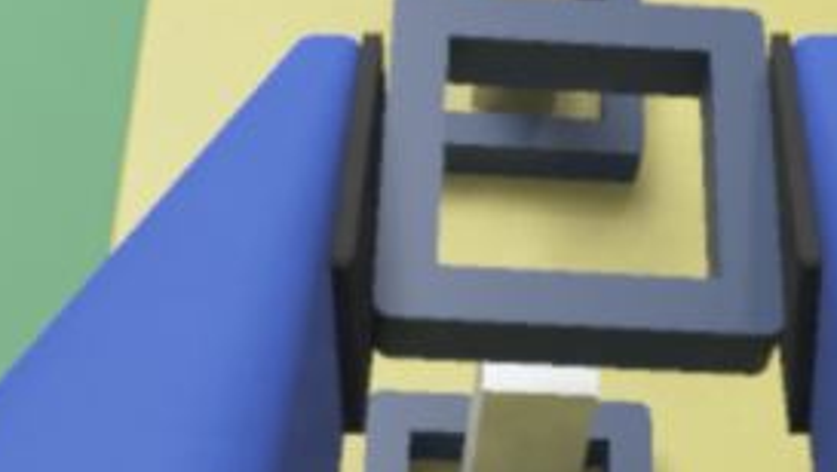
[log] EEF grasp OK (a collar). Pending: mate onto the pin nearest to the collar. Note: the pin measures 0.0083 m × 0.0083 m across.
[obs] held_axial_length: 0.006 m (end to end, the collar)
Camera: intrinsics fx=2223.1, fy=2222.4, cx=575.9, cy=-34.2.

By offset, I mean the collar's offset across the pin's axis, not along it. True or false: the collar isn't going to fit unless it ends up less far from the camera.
False
